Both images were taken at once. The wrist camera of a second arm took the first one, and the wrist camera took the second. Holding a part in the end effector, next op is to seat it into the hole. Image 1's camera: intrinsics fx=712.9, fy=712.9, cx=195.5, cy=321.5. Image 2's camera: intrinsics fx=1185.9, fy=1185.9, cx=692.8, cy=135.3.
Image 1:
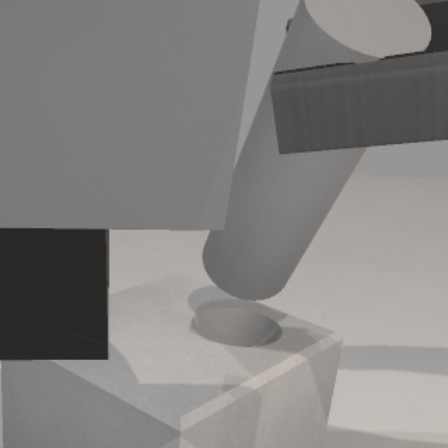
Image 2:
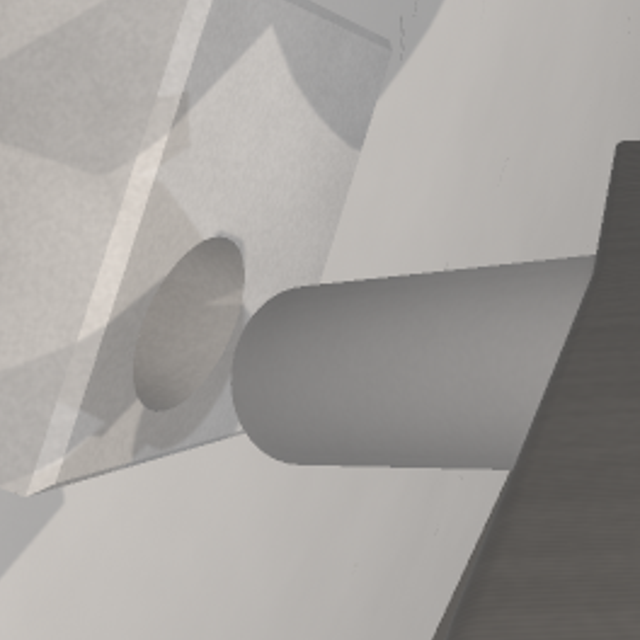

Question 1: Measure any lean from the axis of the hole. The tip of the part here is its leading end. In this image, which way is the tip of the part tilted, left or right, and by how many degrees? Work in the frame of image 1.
Left, 12 degrees

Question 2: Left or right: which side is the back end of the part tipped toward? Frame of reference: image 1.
Right

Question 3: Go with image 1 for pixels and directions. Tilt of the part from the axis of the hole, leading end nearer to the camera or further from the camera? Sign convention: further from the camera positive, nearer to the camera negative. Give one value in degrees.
33

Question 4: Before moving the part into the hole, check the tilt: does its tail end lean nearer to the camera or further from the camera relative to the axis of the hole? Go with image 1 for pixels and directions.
Nearer
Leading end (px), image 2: (308, 374)
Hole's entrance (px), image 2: (192, 323)
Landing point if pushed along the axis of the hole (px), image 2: (191, 335)

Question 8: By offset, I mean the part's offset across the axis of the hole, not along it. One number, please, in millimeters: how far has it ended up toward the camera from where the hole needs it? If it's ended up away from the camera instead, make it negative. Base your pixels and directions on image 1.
-2 mm
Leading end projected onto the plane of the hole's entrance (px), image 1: (238, 323)
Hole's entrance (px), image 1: (236, 326)
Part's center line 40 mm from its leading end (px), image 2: (545, 363)
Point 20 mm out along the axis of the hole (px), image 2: (334, 369)
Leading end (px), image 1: (246, 262)
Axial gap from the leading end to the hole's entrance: 17 mm
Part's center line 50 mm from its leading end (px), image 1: (321, 108)

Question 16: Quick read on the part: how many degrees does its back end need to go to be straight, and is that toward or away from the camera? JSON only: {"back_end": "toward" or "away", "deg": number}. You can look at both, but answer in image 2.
{"back_end": "away", "deg": 33}

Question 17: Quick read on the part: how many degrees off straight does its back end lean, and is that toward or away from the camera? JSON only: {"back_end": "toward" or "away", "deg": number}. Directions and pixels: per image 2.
{"back_end": "toward", "deg": 33}
